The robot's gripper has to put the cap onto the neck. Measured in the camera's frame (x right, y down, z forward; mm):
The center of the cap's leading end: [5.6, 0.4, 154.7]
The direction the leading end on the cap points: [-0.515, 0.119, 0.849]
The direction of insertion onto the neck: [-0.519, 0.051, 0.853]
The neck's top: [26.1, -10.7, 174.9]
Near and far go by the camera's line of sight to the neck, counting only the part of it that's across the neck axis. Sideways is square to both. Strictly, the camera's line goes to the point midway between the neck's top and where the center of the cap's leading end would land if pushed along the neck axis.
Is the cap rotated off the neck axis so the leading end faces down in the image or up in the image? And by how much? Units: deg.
4 deg down

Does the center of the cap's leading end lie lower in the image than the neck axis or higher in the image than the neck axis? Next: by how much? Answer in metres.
0.0080 m lower

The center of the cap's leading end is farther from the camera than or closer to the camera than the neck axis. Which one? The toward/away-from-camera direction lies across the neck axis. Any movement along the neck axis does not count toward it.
closer
